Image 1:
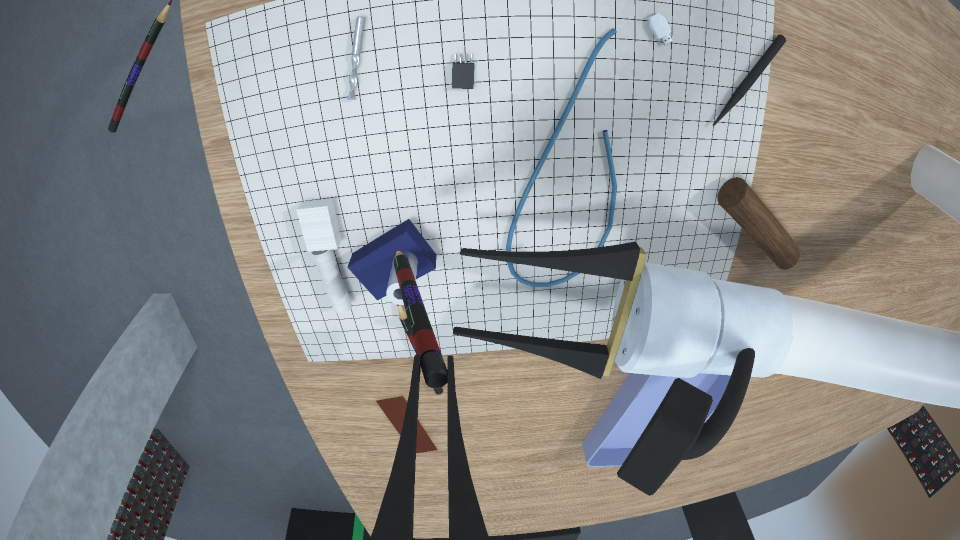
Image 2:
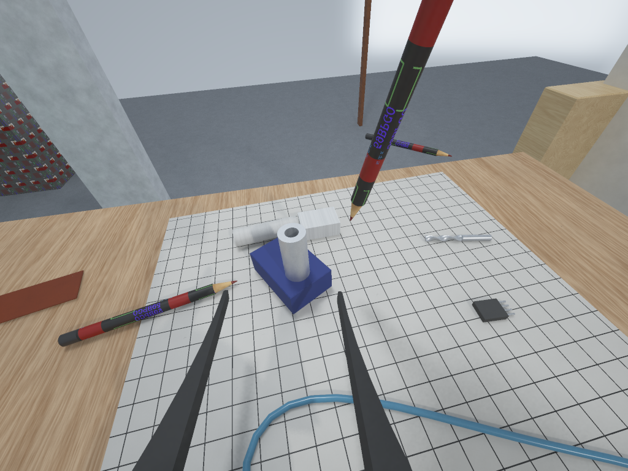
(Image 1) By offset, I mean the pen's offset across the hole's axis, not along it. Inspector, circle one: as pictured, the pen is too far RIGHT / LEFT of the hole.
Left

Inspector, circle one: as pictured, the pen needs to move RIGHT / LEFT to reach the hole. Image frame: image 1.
Right

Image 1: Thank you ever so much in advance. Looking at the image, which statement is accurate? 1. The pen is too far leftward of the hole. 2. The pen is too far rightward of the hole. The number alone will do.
1

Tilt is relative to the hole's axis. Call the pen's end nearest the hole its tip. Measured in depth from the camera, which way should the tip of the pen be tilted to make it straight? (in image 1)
Toward the camera

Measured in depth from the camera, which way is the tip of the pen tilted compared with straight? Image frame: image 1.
Away from the camera

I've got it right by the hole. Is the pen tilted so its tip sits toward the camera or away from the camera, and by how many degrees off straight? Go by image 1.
Tip away from the camera, 12°

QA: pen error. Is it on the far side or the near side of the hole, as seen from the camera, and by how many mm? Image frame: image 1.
Near side, 38.9 mm

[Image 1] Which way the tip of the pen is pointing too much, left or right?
It points too much to the left.
